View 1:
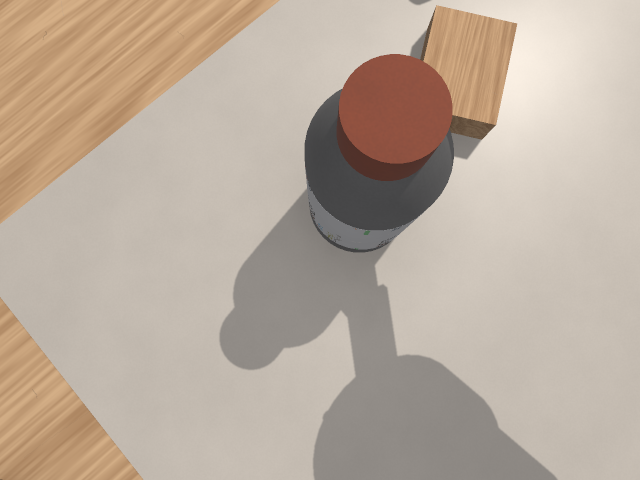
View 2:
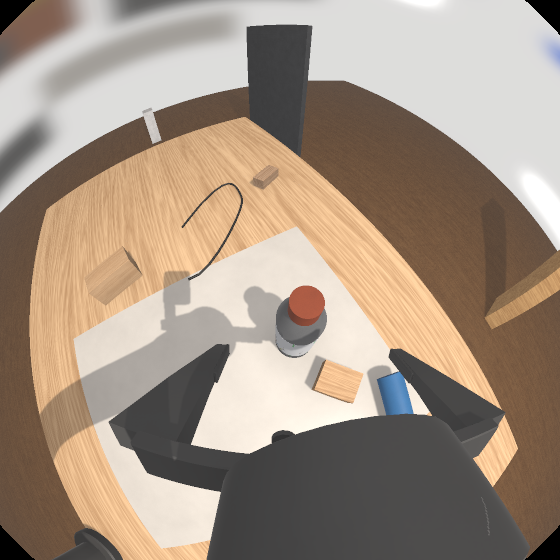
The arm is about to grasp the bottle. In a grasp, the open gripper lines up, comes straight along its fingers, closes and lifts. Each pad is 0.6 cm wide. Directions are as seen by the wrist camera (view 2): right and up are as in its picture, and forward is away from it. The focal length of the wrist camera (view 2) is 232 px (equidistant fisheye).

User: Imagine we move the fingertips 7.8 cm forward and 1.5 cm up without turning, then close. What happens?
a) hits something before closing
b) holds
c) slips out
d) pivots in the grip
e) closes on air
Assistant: b

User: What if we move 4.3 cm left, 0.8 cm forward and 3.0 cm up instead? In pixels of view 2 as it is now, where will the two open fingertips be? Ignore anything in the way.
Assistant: (162, 291) and (314, 301)

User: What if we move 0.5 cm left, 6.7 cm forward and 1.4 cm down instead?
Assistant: (241, 341) and (347, 345)
